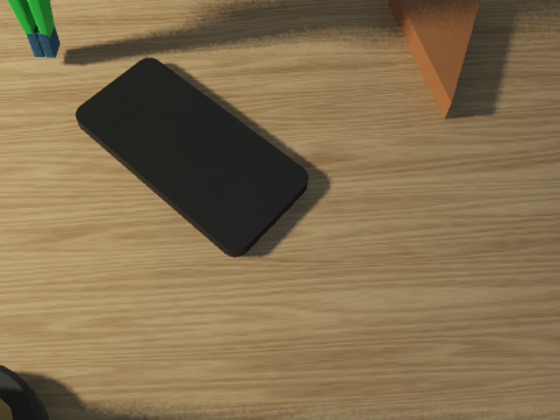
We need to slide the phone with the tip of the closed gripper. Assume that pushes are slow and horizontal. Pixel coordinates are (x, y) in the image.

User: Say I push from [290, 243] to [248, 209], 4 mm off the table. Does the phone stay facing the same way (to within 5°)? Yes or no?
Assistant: Yes
